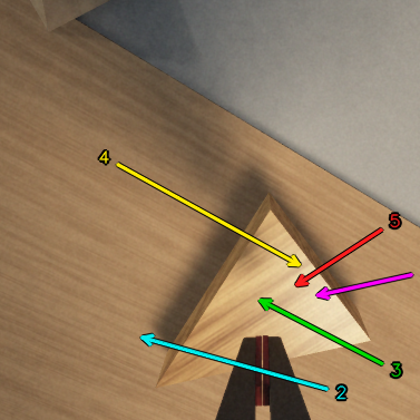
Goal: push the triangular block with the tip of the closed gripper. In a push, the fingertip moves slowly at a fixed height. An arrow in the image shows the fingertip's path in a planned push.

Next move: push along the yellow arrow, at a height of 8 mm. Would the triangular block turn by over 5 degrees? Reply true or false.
true
